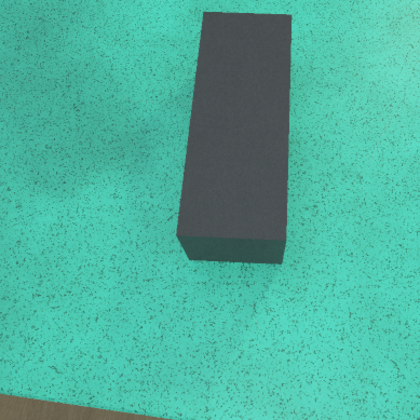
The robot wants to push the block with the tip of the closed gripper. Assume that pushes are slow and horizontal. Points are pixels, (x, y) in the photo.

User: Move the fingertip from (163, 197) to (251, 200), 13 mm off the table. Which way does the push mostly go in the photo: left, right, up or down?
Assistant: right

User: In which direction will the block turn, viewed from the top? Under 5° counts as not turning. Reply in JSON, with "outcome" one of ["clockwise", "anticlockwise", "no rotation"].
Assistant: {"outcome": "anticlockwise"}
